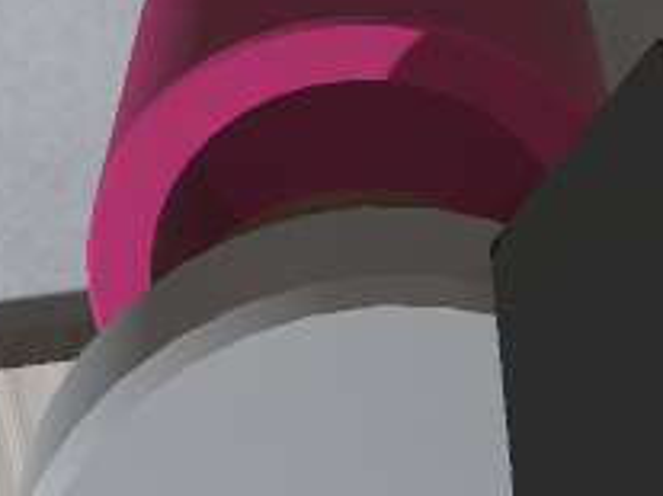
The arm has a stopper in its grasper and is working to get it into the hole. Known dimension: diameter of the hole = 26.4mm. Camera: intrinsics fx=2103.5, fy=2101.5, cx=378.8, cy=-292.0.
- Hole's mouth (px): (364, 273)
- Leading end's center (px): (354, 380)
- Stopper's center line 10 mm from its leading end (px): (367, 476)
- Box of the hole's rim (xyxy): [150, 80, 576, 455]
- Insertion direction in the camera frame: [0.00, -0.29, 0.96]
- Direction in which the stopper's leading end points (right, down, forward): [-0.08, -0.19, 0.98]
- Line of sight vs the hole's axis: 32 deg
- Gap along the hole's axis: 9.6 mm
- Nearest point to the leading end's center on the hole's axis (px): (363, 364)
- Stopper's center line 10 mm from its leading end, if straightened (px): (352, 493)
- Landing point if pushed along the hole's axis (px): (355, 288)
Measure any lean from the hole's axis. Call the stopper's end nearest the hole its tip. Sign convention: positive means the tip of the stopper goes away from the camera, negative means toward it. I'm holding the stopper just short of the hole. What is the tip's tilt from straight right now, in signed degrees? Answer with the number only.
6
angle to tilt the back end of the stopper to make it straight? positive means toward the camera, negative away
-6°
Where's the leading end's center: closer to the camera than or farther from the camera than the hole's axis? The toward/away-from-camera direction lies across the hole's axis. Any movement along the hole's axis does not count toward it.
Farther
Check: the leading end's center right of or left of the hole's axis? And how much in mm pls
Left, 0.5 mm
